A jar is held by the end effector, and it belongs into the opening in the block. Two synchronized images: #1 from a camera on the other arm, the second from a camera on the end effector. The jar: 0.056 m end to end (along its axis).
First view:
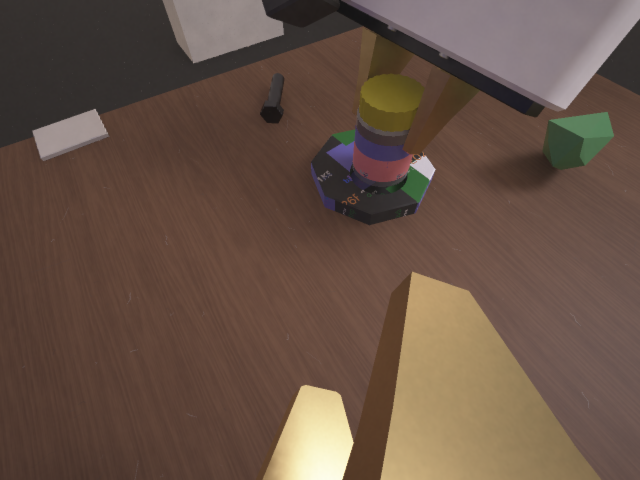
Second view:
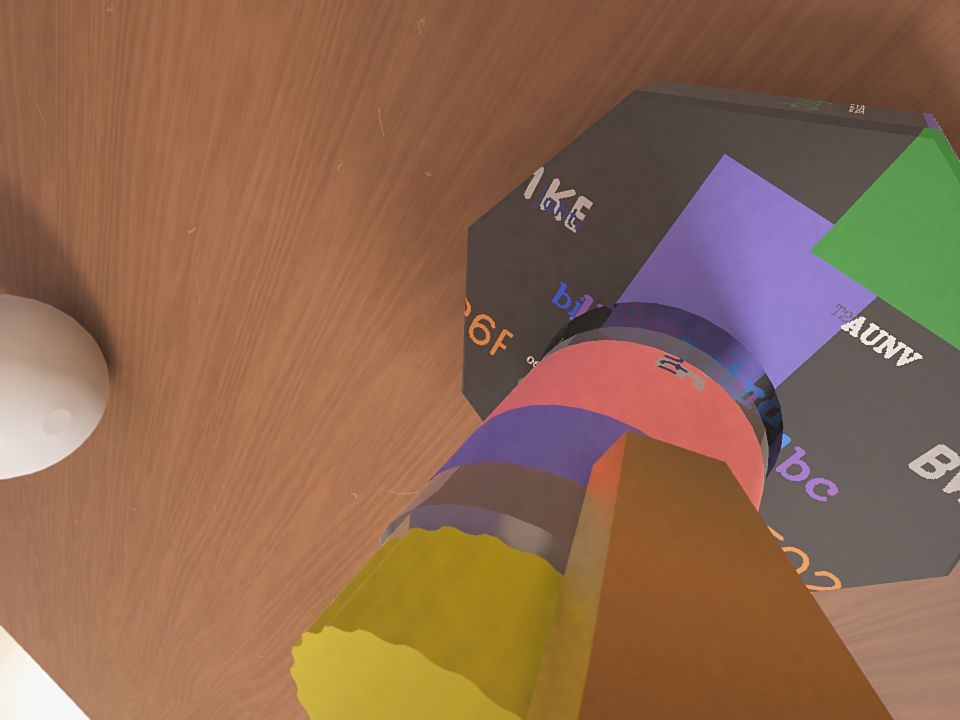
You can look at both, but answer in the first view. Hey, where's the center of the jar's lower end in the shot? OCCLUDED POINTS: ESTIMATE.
(379, 168)

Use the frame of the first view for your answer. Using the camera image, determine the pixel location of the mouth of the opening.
(378, 172)

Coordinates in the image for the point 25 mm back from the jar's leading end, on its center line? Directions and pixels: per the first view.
(385, 138)

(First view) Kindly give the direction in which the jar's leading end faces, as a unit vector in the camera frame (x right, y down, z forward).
[0.01, 0.55, 0.83]

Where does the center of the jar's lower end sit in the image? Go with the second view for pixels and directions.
(639, 430)

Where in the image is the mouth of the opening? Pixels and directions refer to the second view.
(646, 415)

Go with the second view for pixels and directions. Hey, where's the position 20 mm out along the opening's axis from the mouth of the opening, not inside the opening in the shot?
(604, 492)

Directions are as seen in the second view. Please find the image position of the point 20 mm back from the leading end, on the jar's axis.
(593, 512)

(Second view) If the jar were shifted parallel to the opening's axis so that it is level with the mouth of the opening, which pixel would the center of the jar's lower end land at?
(646, 416)

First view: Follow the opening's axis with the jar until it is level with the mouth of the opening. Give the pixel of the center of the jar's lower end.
(378, 172)
